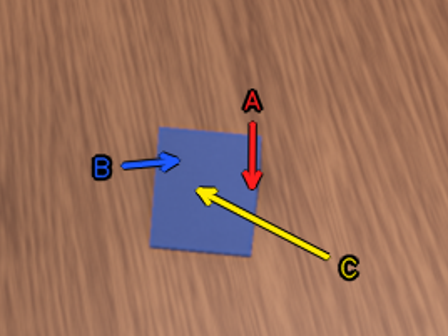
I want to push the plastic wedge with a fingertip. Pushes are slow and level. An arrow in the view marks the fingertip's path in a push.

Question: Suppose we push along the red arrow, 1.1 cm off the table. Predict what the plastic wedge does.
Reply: It slides, and turns clockwise by about 35° (seen from above).

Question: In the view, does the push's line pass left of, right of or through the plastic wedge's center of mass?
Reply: Right of it

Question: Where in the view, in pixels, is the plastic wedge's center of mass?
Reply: (207, 184)
